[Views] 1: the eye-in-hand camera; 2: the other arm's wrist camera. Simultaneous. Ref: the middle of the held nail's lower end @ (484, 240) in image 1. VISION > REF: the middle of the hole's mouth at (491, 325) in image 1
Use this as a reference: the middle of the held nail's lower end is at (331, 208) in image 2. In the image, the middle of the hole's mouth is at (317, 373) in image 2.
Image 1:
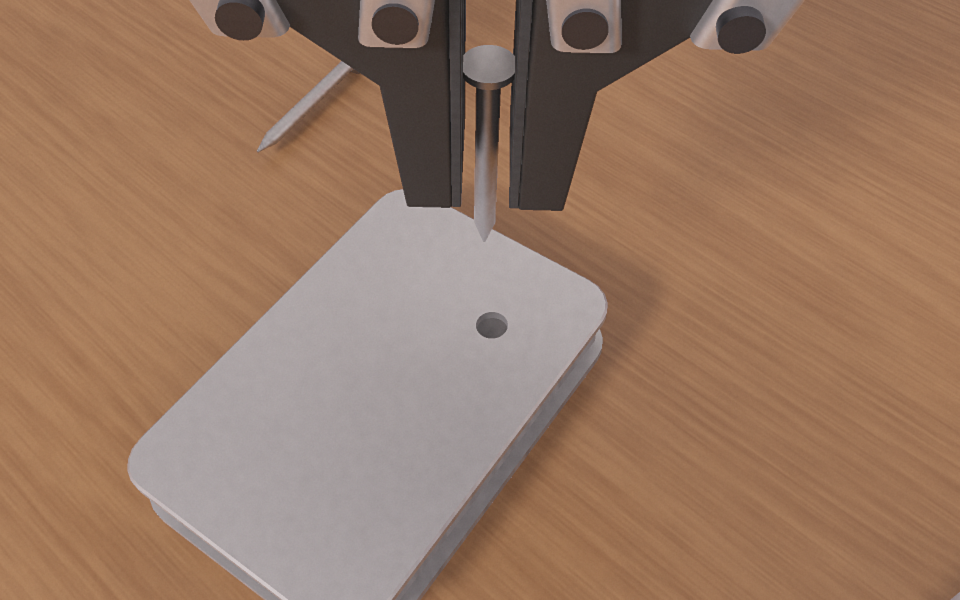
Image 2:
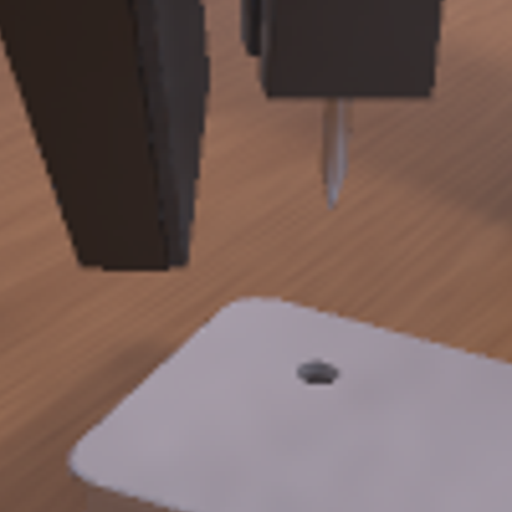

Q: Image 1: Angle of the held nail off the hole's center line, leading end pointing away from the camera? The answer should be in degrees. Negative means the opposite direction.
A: 0
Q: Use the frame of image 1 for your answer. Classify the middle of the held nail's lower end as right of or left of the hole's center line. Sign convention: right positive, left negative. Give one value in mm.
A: -0.7
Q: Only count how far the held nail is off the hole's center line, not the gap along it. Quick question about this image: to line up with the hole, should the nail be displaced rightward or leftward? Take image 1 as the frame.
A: It should be displaced rightward.
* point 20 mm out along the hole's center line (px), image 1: (489, 247)
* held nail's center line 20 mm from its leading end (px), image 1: (486, 140)
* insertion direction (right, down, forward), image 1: [0.03, 0.58, 0.82]
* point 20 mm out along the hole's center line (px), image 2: (329, 218)
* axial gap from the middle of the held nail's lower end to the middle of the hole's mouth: 21.6 mm
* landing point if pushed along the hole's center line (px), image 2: (318, 376)
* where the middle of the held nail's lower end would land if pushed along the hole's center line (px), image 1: (487, 325)
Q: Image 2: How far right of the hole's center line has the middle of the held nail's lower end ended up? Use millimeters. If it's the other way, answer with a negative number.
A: 0.1
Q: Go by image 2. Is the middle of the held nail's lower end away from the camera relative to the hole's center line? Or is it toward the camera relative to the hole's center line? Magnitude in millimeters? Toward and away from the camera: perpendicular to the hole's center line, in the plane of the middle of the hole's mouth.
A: toward, 0.7 mm
